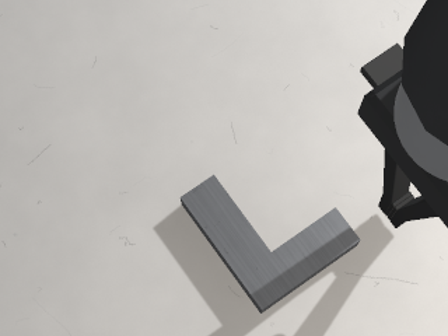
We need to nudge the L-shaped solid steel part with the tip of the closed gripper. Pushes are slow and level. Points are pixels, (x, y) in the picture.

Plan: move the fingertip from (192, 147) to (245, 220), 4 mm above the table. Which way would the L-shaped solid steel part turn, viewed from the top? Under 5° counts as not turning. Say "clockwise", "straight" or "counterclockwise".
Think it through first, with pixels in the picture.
In the picture, it goes mostly down.
The center of mass is at (265, 245).
The push's line passes through the center of mass.
Pushing down, through the center of mass, slides it with almost no turn.
Answer: straight
